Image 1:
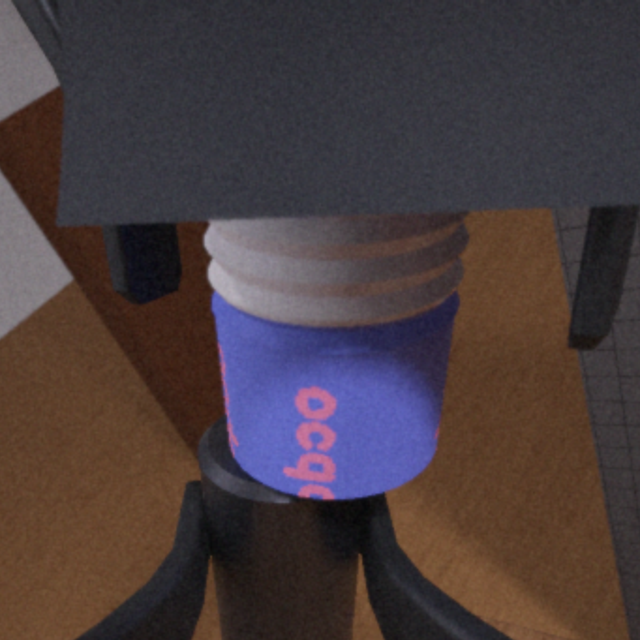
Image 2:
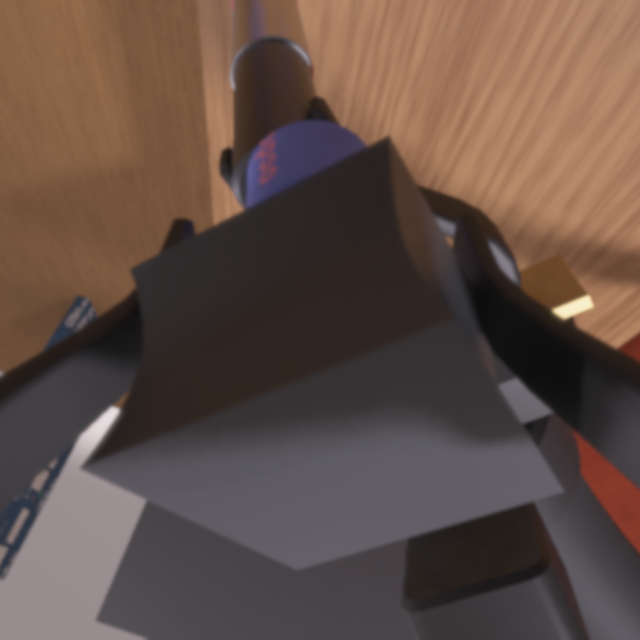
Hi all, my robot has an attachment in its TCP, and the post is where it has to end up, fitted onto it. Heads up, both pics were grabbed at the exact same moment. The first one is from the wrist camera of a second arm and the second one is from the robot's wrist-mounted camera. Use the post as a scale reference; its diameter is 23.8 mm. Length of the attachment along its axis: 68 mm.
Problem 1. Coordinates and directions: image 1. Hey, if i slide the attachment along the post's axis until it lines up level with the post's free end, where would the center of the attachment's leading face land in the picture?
(332, 437)

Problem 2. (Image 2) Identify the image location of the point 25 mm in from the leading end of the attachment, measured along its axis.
(321, 252)

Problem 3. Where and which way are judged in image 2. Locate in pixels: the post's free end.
(284, 188)

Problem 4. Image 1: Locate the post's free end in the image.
(283, 437)

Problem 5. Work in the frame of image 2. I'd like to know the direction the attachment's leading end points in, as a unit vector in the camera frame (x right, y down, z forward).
[-0.09, -0.65, 0.75]

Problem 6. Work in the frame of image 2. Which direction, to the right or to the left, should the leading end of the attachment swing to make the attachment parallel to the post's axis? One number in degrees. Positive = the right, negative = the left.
-1

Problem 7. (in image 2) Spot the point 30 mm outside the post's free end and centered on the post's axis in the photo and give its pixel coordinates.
(295, 284)

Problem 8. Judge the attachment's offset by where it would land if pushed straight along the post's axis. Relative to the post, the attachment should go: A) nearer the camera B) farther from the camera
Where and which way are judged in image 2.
B

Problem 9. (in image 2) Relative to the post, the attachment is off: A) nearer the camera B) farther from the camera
A

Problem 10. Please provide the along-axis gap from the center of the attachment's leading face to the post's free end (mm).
0.5

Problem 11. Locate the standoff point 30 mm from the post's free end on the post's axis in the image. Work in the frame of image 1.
(278, 209)

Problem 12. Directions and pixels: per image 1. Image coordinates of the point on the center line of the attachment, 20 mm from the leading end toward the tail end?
(334, 293)

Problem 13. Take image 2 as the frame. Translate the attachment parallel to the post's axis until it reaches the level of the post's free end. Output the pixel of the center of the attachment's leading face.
(311, 174)

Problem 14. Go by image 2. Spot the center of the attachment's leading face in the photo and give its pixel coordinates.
(311, 175)

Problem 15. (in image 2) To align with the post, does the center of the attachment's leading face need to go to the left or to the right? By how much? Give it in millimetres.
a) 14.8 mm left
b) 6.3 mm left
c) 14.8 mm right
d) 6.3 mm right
b

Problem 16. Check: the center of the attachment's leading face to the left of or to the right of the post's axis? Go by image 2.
right

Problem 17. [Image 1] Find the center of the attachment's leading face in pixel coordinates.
(332, 434)
